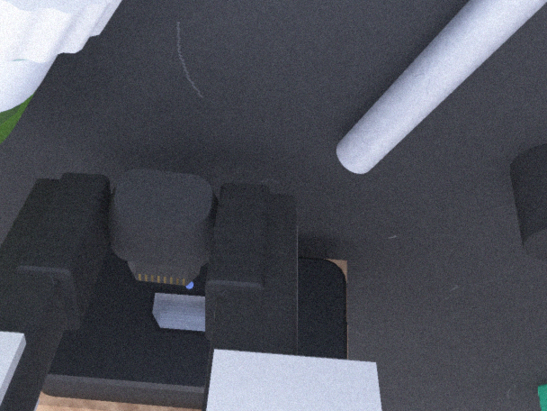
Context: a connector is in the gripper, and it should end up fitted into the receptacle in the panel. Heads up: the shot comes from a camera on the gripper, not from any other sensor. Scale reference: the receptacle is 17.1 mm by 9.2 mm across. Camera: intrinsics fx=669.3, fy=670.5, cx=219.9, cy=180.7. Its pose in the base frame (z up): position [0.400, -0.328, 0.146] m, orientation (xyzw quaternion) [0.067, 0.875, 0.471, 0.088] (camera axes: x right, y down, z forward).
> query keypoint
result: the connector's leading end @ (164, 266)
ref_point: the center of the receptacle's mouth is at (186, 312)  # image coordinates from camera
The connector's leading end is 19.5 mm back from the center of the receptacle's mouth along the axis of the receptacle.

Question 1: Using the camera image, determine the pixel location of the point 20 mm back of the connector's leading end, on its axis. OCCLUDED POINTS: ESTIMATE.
(164, 224)

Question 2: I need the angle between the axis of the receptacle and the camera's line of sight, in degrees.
22

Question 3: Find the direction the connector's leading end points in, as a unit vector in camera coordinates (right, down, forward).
[-0.07, 0.54, 0.84]

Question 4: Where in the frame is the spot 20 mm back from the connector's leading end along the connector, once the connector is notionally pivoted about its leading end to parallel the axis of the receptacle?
(155, 223)

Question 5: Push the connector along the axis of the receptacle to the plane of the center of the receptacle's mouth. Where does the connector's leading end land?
(171, 299)

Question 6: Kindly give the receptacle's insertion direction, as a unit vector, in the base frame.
[0.18, 0.98, 0.00]

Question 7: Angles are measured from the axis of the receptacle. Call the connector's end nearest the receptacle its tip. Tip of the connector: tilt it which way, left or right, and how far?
5° to the right

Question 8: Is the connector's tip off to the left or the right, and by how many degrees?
The left, 5°

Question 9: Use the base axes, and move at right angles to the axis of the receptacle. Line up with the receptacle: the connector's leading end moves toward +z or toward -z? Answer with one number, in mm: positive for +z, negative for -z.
3.1

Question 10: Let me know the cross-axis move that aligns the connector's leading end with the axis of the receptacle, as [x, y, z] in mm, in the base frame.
[-4.1, 0.8, 3.1]

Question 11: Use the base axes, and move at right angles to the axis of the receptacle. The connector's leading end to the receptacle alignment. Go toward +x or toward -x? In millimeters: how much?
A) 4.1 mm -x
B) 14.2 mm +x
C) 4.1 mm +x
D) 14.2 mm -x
A

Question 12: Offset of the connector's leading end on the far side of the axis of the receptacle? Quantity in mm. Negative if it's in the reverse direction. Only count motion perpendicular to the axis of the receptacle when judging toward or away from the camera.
4.2

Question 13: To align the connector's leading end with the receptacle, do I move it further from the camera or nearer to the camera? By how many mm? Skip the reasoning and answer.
4.2 mm nearer
